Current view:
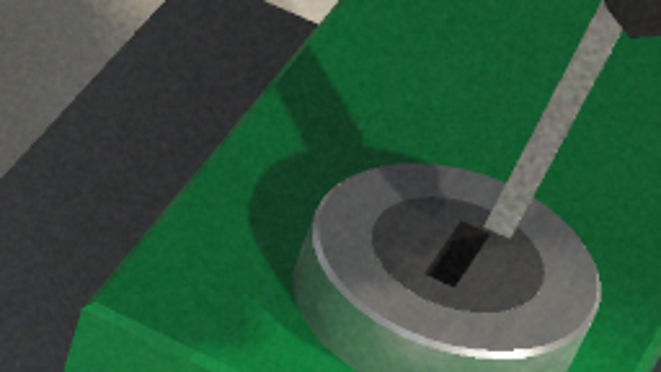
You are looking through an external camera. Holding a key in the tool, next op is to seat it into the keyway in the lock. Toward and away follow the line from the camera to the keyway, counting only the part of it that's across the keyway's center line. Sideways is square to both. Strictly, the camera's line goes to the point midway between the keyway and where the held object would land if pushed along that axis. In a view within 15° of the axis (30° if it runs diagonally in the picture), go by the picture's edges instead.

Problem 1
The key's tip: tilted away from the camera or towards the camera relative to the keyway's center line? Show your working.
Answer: If it were straight, the key would be seen about 55° from end-on
It's seen about 61° from end-on
Its back end leans 61 - 55 = 6° away from the camera, so its tip points towards the camera
Answer: Towards
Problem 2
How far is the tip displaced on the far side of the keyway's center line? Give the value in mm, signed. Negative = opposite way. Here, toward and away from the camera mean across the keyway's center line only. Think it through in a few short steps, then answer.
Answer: Tip at (500, 226), keyway at (457, 254)
Gap along the axis ≈ 5.2 mm
Pushed straight in, it lands at (477, 277)
Its miss has a component of 14.5 px towards the camera
Scale that way ≈ 7.8 px/mm
Offset = 14.5 / 7.8 = 1.9 mm
Answer: -1.9
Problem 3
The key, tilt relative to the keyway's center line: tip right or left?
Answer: Left
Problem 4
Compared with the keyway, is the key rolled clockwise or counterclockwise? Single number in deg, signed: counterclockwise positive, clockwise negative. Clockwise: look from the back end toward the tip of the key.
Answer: 3
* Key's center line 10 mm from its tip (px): (558, 117)
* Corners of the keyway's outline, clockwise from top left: (460, 220), (491, 234), (454, 288), (423, 274)
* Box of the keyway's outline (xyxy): [423, 220, 491, 288]
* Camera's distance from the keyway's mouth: 21.0 cm
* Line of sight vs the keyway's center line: 54°
